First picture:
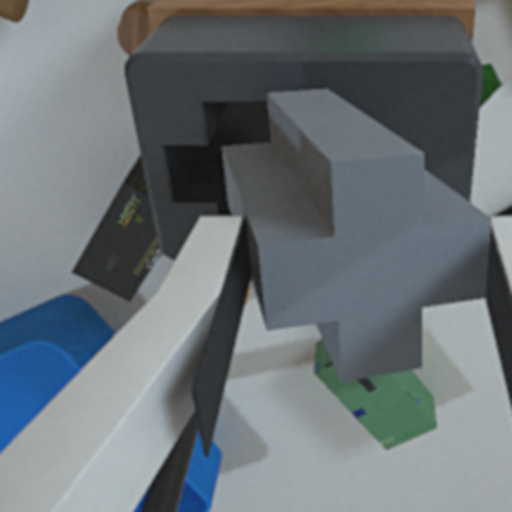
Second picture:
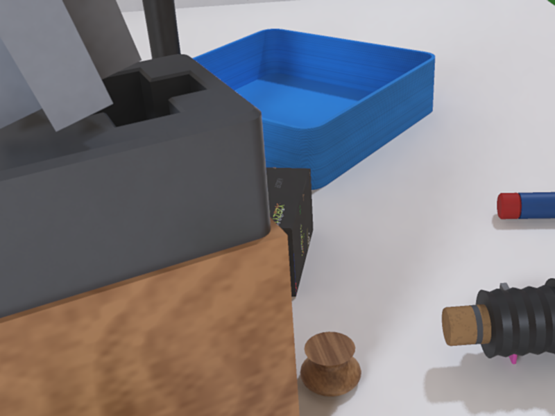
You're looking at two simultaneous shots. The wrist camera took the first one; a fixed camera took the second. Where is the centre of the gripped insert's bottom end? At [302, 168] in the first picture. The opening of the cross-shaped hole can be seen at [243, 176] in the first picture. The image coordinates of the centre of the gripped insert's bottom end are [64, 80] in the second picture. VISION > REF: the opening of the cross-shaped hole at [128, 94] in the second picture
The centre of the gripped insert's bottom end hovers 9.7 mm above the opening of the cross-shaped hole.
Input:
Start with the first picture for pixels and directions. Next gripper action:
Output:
Swing the gripped insert's back end 11° left and 15° away from the camera, pivoting on its tip. Shift the gripped insert 14 mm left and 12 mm away from the camera. Then push it straight in.

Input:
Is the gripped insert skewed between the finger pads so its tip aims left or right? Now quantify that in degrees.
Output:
15° left

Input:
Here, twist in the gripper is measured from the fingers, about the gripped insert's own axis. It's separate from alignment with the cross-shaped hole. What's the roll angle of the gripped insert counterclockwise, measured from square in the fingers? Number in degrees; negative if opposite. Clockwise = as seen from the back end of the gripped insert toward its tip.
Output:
2
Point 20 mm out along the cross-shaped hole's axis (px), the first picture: [231, 212]
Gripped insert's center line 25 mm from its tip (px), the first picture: [322, 196]
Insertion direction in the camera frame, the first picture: [0.00, -0.57, 0.82]
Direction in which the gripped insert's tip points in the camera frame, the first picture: [-0.27, -0.38, 0.89]
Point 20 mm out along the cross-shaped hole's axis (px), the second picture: [116, 23]
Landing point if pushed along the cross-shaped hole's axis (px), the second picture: [72, 115]
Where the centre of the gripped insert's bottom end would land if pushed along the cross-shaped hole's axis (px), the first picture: [305, 152]
